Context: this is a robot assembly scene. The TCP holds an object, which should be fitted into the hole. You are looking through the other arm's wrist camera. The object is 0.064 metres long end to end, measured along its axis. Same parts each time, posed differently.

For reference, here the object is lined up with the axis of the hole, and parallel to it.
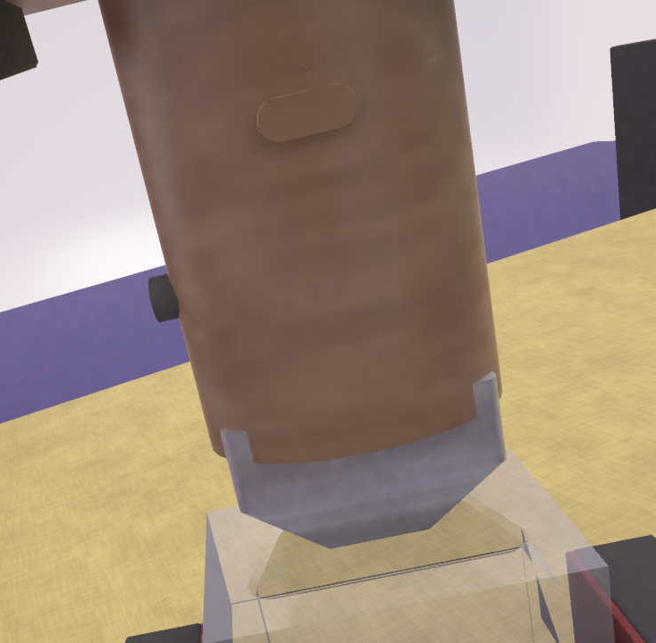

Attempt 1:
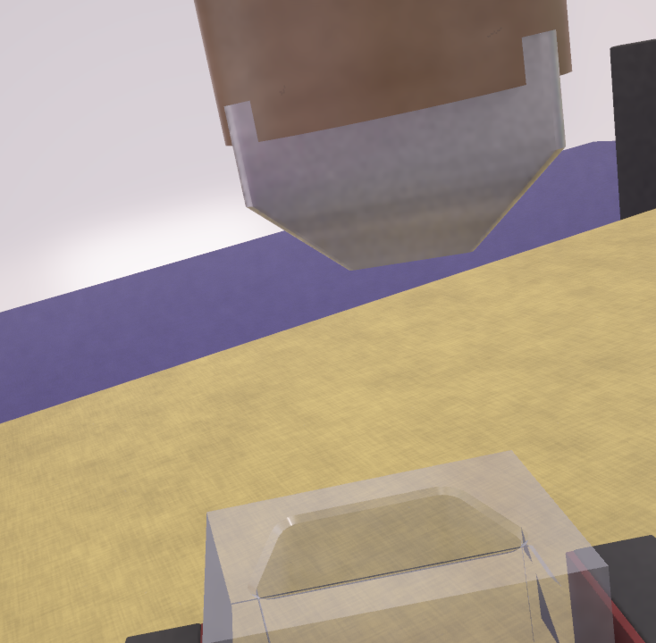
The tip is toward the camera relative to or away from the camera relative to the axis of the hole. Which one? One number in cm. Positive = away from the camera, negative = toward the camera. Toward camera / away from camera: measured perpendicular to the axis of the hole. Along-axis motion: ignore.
-0.05

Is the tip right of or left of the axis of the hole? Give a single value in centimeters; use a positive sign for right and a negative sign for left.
+0.68
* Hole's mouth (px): (376, 534)
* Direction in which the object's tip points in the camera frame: [0.22, 0.93, 0.28]

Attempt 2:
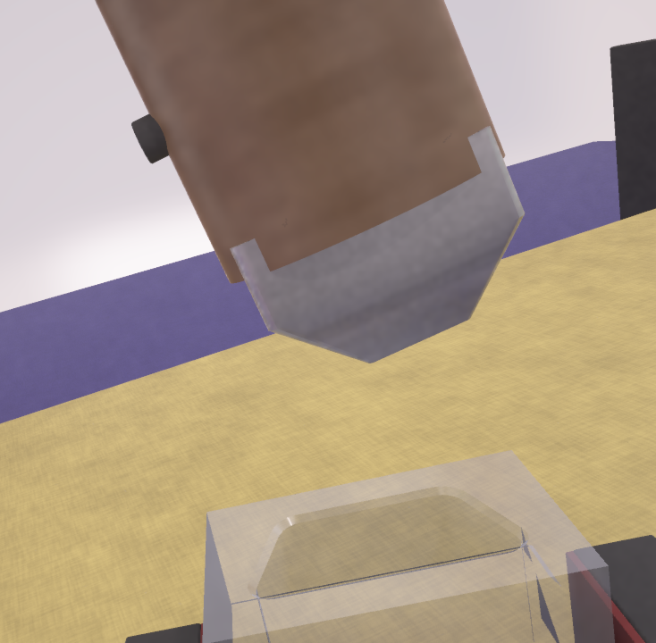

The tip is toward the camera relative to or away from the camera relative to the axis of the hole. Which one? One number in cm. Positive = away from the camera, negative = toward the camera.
+0.39

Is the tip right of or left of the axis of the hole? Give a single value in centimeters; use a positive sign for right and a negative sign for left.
+0.64
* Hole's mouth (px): (376, 534)
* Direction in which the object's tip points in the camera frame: [0.43, 0.89, 0.16]
